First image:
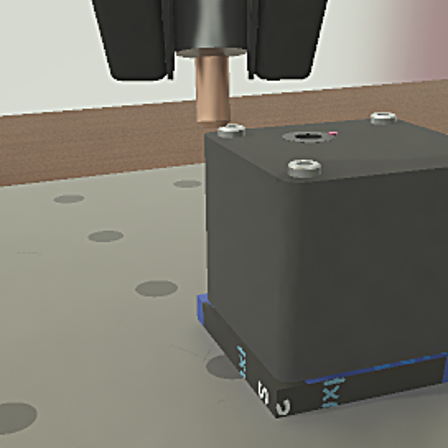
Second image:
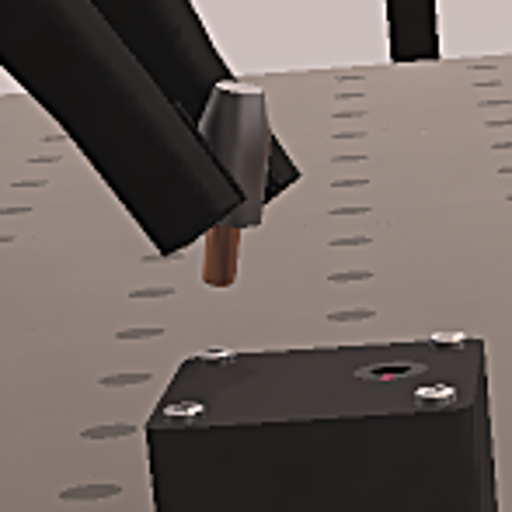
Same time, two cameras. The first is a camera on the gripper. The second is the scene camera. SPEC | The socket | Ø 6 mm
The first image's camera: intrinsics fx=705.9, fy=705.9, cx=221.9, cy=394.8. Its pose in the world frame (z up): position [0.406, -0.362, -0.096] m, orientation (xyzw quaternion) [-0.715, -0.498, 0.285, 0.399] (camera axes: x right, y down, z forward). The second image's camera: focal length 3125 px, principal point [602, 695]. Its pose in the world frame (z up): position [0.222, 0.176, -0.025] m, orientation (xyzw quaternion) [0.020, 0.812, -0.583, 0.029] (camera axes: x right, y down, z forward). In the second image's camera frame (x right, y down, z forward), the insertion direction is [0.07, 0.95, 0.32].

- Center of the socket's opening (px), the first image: [308, 136]
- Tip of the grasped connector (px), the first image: [213, 127]
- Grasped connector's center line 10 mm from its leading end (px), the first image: [211, 60]
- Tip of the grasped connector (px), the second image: [217, 283]
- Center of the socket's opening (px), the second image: [390, 370]
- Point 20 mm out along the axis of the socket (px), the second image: [378, 241]
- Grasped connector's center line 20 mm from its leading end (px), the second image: [231, 162]
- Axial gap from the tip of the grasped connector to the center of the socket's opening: 9 mm
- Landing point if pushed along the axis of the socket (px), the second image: [223, 339]
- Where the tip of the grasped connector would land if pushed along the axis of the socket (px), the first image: [214, 184]
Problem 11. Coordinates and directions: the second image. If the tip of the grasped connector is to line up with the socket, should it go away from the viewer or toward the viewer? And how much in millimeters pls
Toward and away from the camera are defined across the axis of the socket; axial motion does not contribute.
35 mm toward
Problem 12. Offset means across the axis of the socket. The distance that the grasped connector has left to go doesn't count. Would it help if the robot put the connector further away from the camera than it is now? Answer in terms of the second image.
No
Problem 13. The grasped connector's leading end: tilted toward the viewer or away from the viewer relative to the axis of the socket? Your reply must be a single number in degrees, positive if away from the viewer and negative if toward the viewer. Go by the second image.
5
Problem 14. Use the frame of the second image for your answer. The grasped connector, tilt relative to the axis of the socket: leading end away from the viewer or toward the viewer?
Away
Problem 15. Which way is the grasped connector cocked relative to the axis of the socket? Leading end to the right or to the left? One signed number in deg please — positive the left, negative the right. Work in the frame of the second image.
12
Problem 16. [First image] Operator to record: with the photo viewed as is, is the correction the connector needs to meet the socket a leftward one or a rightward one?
Rightward
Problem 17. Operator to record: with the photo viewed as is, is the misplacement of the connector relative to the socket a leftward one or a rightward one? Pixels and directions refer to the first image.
Leftward
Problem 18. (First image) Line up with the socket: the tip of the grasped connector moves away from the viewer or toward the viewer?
Away
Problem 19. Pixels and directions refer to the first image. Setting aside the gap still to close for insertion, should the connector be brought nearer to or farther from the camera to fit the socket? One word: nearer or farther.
farther
